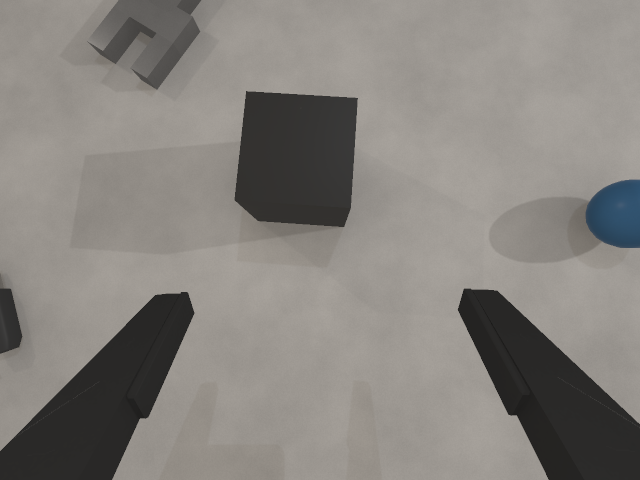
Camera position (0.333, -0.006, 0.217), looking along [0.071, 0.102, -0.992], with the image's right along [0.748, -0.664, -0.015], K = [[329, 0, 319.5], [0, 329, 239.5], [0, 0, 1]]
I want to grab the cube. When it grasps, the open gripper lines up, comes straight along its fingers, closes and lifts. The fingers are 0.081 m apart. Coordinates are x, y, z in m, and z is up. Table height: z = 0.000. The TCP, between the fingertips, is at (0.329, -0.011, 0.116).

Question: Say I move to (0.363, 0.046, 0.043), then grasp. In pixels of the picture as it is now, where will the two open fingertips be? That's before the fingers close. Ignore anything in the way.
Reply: (228, 173) and (376, 170)

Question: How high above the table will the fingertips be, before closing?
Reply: 0.043 m

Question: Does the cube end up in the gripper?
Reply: Yes

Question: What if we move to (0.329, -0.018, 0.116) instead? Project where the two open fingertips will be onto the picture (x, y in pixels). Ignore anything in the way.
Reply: (206, 319) and (476, 316)

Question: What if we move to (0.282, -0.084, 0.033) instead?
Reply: (273, 459) and (429, 458)

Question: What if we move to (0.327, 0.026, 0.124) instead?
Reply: (97, 212) and (376, 207)

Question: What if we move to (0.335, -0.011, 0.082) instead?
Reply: (237, 286) and (436, 284)

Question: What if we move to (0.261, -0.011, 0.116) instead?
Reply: (9, 460) and (289, 458)

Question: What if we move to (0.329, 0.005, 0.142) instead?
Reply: (105, 257) and (458, 252)

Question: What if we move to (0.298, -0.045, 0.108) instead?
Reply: (194, 450) and (456, 448)

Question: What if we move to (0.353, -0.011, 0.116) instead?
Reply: (252, 249) and (517, 245)
